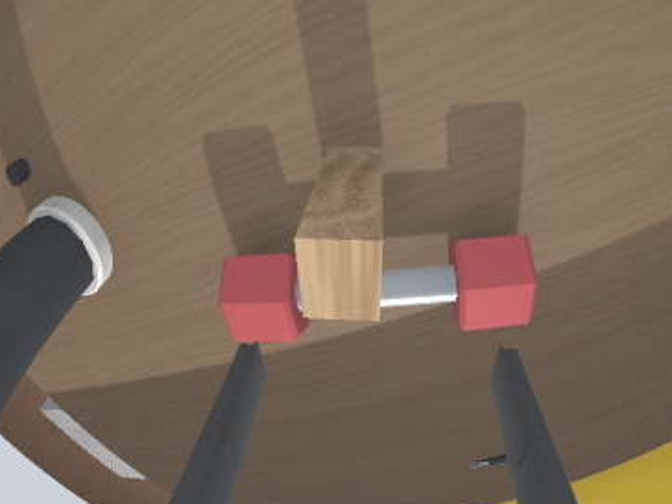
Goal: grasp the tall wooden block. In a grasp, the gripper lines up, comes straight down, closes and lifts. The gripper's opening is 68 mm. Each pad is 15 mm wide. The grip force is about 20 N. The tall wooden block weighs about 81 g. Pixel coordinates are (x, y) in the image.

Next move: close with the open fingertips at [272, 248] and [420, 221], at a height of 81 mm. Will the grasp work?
Yes.
